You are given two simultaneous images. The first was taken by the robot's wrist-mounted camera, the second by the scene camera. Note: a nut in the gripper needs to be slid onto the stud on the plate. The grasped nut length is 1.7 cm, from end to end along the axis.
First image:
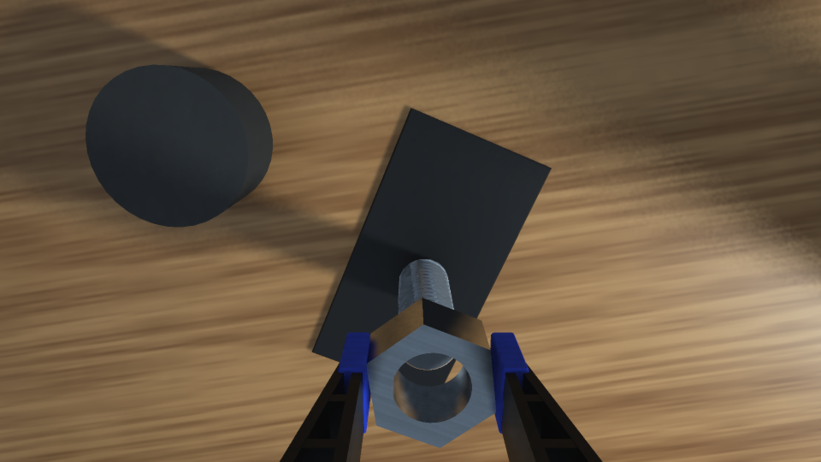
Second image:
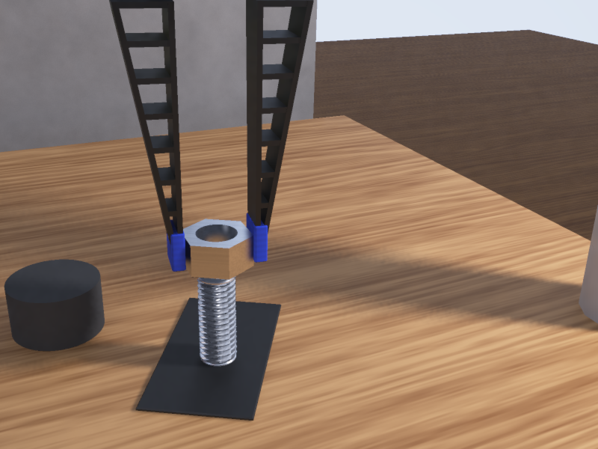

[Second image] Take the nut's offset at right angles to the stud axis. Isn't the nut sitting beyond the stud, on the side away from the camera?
No

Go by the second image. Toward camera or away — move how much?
1 mm away from the camera.
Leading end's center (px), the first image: (429, 355)
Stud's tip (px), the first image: (427, 343)
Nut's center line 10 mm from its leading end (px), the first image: (431, 373)
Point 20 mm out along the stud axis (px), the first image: (430, 380)
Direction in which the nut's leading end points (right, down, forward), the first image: [0.00, -0.28, 0.96]
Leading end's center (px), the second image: (217, 263)
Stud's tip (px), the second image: (216, 273)
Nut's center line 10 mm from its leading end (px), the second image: (216, 245)
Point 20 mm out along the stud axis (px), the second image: (215, 237)
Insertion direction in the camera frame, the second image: [-0.03, 0.91, 0.41]
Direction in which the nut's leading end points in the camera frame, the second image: [-0.03, 0.91, 0.41]
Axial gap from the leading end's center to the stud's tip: 6 mm
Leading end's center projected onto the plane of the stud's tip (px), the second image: (217, 274)
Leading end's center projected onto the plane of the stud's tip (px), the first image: (429, 345)
